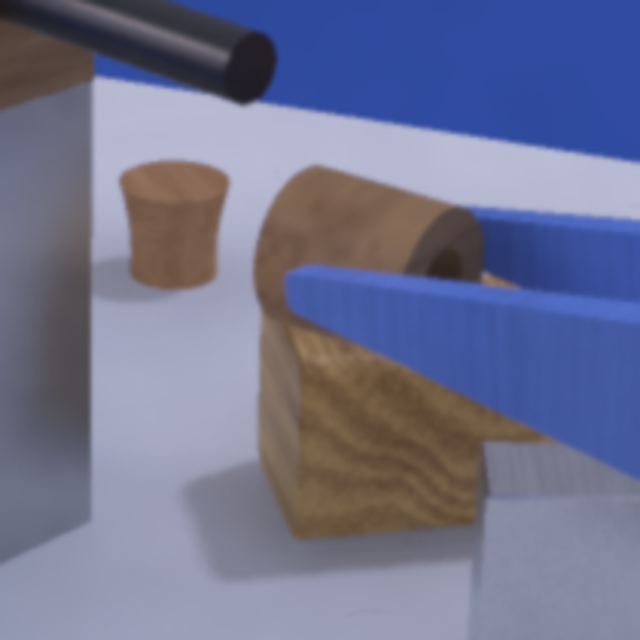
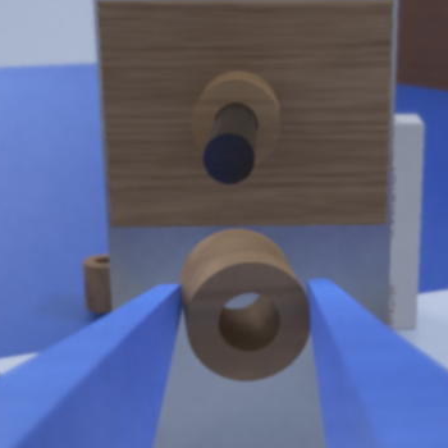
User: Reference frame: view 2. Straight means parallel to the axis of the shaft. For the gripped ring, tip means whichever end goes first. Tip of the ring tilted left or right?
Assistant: Left
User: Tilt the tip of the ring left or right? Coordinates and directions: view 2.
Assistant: Right
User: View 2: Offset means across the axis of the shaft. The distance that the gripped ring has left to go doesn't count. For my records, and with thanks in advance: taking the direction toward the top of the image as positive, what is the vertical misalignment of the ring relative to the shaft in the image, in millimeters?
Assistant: -21.8 mm
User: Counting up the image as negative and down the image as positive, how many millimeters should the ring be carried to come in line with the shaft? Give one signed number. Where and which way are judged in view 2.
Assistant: -21.8 mm
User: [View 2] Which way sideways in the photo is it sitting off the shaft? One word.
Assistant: right
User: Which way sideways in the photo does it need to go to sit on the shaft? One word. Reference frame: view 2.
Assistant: left
